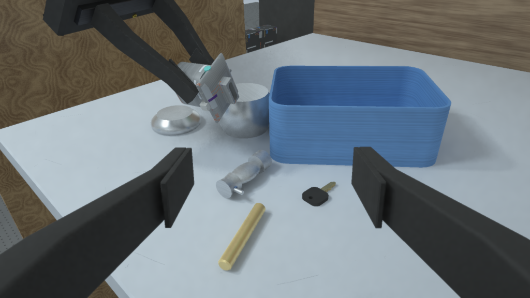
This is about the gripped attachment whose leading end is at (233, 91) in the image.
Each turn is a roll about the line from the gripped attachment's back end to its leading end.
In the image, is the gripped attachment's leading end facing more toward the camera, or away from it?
toward
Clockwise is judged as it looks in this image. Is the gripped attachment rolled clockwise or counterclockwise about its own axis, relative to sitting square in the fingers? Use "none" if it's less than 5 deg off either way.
counterclockwise
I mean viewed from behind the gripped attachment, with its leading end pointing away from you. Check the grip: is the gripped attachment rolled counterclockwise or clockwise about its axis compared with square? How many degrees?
clockwise, 24 deg
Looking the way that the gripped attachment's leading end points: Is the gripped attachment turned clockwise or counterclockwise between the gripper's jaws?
clockwise
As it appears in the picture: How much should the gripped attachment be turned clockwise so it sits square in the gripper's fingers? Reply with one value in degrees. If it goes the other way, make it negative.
+24
